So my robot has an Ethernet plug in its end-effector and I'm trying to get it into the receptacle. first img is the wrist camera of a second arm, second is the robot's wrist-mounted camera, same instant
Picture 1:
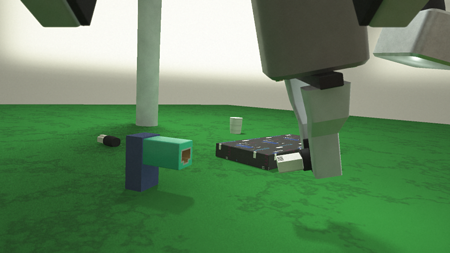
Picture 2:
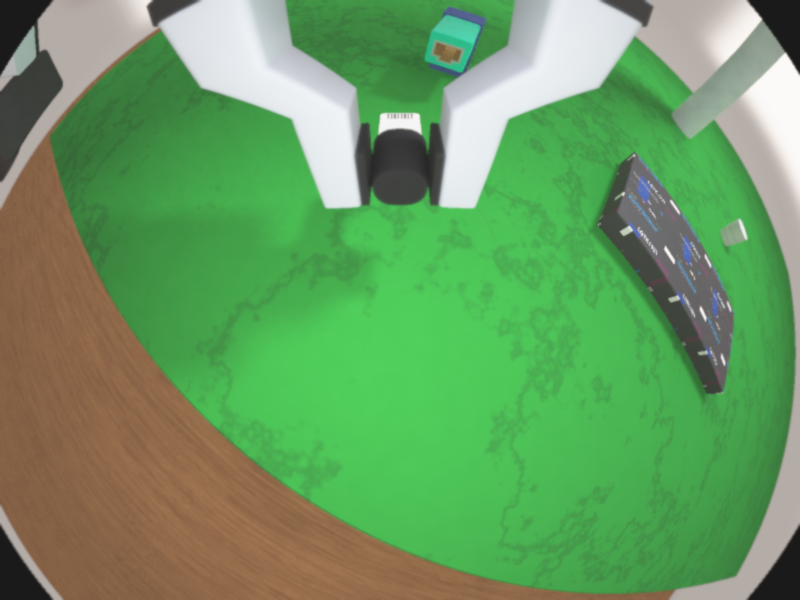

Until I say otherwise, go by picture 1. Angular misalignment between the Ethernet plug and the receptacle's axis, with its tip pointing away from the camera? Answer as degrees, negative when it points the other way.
-13

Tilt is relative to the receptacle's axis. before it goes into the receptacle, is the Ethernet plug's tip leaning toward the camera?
yes

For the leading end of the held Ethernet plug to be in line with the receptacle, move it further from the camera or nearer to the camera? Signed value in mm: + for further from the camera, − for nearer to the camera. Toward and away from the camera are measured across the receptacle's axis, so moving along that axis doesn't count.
2

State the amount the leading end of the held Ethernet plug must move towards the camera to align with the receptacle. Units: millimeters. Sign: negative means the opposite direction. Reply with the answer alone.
-2

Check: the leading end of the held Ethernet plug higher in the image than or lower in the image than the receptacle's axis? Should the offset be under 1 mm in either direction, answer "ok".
higher

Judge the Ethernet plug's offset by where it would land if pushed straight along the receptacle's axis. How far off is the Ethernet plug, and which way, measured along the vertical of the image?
3 mm toward the top

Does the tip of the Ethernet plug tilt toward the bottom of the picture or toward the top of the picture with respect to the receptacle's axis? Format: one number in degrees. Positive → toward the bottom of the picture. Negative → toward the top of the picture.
17

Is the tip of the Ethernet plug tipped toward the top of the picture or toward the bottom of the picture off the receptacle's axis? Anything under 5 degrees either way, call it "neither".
down

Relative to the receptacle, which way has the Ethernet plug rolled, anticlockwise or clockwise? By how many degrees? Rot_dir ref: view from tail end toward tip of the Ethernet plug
10 degrees anticlockwise
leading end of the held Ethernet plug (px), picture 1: [277, 164]
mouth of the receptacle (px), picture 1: [186, 154]
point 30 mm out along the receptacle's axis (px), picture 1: [224, 160]
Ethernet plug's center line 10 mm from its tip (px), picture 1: [293, 161]
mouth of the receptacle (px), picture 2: [447, 51]
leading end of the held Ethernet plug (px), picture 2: [399, 122]
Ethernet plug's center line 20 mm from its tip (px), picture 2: [399, 156]
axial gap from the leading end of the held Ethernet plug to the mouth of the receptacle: 67 mm
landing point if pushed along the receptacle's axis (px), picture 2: [445, 45]
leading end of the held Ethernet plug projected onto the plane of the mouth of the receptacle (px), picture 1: [185, 151]

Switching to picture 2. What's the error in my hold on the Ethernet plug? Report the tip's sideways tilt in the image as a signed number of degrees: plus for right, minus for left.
-13°

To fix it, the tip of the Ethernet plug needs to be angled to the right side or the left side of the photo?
It needs to be angled to the right side.
